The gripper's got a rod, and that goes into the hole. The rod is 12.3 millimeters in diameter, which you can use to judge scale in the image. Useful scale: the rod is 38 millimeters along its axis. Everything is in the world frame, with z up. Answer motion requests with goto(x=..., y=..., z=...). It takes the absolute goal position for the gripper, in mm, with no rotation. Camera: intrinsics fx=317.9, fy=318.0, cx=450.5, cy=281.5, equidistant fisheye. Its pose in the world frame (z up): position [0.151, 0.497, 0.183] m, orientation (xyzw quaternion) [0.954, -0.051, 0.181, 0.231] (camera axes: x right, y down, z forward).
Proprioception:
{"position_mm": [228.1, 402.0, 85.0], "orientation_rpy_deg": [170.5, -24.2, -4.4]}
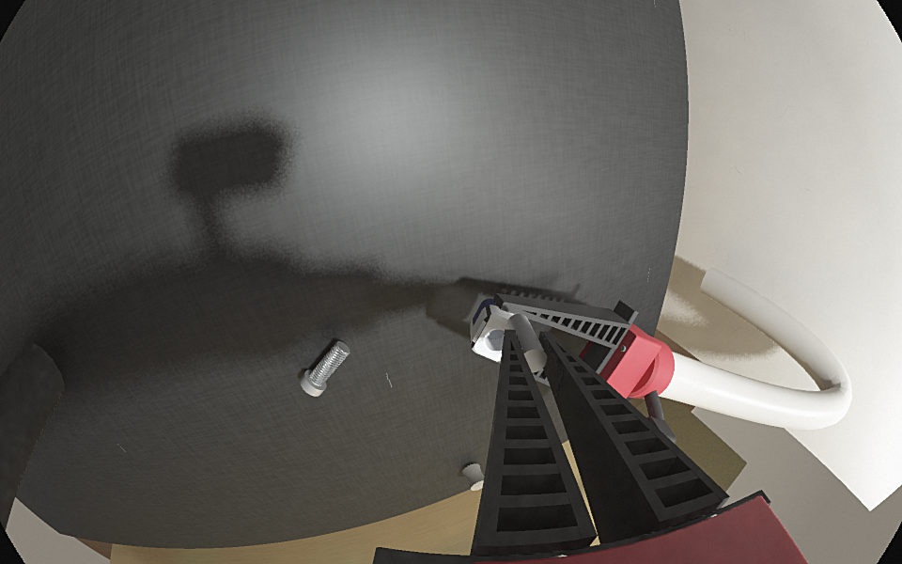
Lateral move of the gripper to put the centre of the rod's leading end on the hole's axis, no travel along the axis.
goto(x=217.5, y=391.5, z=82.7)
